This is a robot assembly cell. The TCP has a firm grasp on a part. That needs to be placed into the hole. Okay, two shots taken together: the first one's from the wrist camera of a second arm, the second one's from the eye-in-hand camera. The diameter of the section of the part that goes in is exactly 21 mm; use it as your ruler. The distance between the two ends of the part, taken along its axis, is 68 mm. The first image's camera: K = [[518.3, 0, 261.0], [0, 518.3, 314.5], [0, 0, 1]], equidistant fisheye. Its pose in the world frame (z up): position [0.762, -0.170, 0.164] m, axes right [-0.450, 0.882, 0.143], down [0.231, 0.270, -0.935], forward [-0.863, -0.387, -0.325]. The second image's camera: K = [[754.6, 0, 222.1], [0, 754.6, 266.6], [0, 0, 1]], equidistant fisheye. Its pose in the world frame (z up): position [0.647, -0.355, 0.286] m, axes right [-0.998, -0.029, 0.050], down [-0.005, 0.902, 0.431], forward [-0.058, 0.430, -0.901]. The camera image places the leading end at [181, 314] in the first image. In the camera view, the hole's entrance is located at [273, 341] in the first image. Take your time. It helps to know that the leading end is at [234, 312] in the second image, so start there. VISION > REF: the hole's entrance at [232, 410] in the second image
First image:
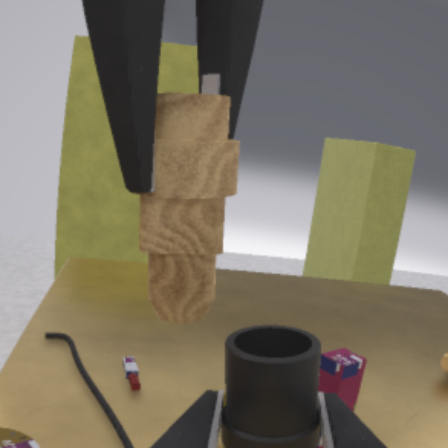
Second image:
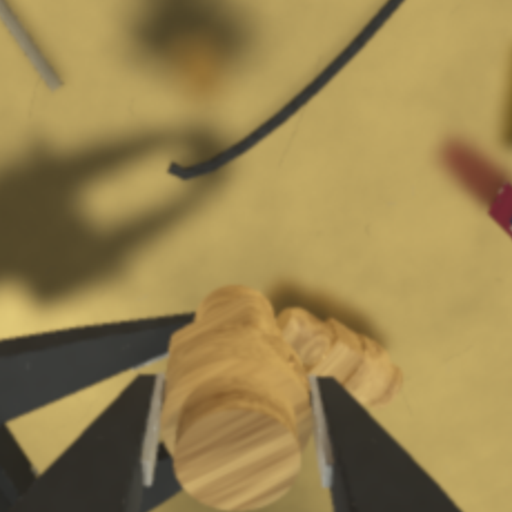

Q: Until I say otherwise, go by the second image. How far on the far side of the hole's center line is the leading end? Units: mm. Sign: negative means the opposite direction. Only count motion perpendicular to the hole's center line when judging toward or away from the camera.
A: -32.5
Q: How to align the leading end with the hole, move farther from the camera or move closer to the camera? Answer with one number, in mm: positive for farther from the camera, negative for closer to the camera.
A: +32.5
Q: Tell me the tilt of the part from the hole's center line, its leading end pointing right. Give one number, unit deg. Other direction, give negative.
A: -0.2
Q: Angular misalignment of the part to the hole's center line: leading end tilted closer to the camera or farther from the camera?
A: closer
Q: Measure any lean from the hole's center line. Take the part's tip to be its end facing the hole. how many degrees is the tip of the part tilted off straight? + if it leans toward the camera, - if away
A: +2.5°
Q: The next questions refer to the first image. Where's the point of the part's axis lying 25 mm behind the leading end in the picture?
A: [182, 237]
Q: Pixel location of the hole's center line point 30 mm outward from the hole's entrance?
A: [276, 240]
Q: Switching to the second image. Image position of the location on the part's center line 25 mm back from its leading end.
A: [235, 356]
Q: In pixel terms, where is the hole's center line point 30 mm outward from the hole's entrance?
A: [232, 468]
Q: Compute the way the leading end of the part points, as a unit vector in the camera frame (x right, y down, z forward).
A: [0.01, -0.37, 0.93]
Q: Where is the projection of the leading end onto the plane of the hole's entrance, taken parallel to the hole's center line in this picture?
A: [234, 308]
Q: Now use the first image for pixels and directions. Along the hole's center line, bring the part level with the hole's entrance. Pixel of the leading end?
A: [181, 322]
